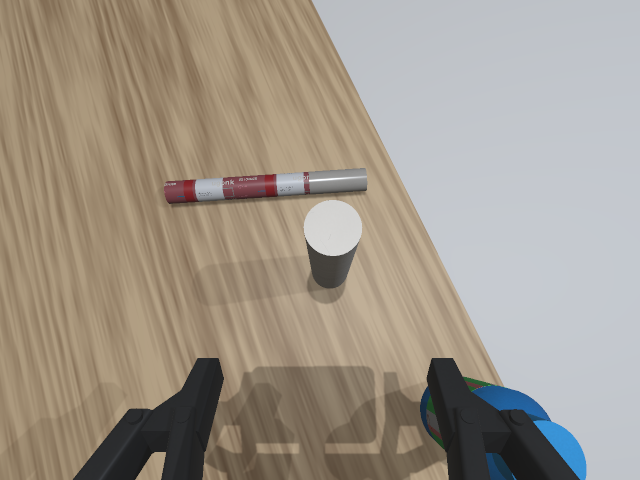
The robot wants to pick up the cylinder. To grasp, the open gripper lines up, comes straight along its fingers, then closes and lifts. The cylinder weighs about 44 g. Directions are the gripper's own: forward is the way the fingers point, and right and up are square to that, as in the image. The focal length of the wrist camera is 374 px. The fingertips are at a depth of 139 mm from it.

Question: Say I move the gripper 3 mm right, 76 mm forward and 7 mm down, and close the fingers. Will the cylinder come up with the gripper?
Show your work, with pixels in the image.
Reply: Open fingertips: [259, 258] and [399, 257]
Their height above the table: 53 mm
Way in: clear.
The fingers overlap it by 18 mm from their tips.
Width at the pads: 24 mm
Once gripped, the pads press on it head-on.
Weight: about 44 g
Center of mass: [330, 254]
The pads can hold that.
Answer: Yes.

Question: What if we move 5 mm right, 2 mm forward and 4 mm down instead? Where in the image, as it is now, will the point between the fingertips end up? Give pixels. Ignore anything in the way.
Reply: [338, 371]

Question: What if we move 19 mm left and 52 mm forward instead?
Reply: [286, 277]

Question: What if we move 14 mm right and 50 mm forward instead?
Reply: [354, 279]

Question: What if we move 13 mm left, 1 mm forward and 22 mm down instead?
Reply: [293, 399]

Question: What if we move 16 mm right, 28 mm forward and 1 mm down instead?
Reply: [362, 315]

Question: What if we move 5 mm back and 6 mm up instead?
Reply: [324, 370]

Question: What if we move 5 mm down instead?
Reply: [324, 376]

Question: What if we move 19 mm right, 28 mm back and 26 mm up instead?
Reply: [394, 398]
